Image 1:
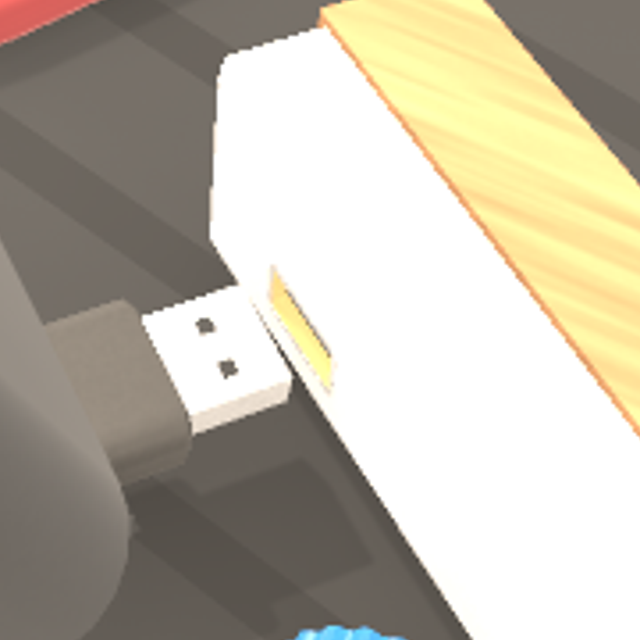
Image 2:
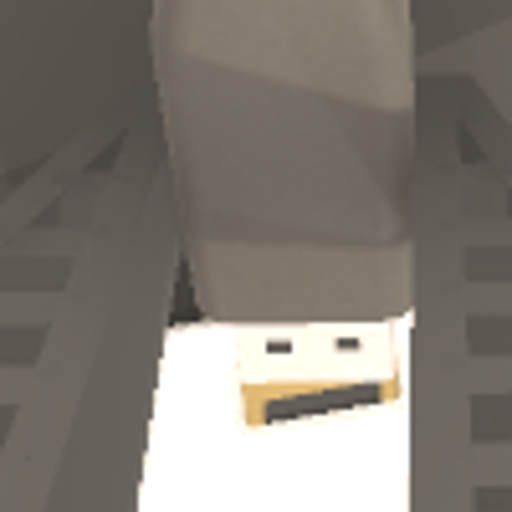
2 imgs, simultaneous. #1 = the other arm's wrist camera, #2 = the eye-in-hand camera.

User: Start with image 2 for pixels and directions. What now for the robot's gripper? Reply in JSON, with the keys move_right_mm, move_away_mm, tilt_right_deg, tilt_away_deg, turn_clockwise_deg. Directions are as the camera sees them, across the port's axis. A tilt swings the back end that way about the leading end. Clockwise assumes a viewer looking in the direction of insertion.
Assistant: {"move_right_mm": -0.1, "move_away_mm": -0.1, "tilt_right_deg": 0, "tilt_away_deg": 0, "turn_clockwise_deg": -10}
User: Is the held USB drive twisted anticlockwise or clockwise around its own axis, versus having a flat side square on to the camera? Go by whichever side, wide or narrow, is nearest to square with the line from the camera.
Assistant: Clockwise
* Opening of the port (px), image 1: (300,329)
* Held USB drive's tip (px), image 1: (264,341)
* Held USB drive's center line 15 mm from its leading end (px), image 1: (129,388)
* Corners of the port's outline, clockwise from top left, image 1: (273,268), (331,355), (328,390), (271,303)
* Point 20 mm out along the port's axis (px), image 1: (121,391)
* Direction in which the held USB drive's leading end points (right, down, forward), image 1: [0.90, -0.26, 0.36]
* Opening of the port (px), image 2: (320,382)
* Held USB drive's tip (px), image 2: (318,355)
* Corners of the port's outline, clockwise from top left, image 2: (238,366), (392,338), (403,399), (245,428)
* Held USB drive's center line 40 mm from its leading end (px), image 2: (284,44)
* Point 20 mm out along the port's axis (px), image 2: (305,245)
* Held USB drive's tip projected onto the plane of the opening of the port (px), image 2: (321,381)
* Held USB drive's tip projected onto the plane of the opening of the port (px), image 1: (300,329)
